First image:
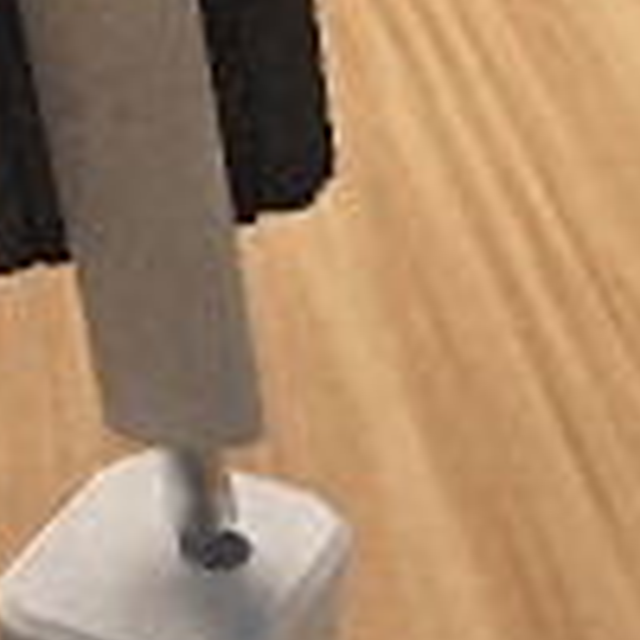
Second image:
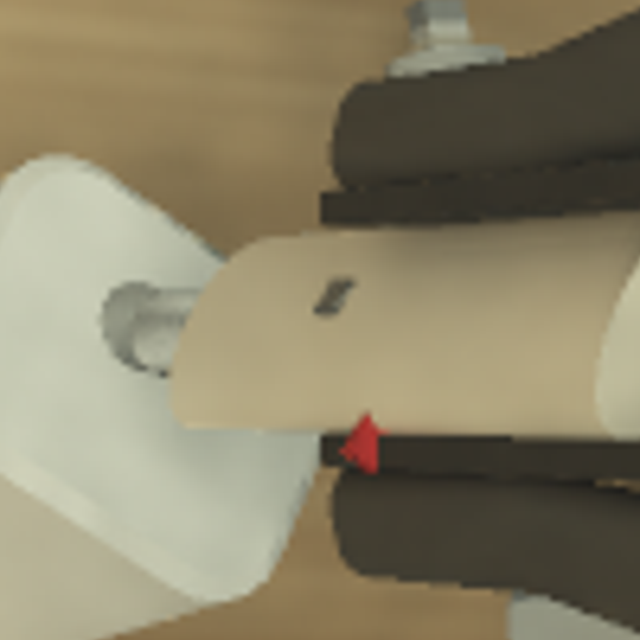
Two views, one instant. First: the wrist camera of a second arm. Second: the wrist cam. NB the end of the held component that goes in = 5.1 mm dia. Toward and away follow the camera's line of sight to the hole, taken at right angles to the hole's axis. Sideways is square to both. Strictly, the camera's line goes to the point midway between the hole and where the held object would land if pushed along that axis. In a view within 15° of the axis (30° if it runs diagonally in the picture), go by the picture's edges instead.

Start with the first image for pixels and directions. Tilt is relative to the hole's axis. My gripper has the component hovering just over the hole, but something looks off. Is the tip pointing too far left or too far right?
Too far right.

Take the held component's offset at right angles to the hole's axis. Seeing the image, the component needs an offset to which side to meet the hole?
The right

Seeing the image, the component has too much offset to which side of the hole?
The left

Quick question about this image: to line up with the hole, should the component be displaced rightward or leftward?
It should be displaced rightward.
